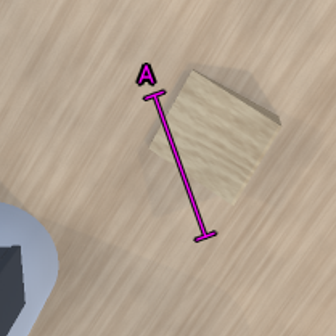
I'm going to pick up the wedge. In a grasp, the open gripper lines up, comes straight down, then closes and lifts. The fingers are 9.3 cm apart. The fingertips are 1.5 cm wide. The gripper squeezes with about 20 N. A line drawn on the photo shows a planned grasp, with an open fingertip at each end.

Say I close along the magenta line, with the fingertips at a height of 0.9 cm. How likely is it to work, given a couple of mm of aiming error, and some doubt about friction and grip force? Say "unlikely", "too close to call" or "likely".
unlikely
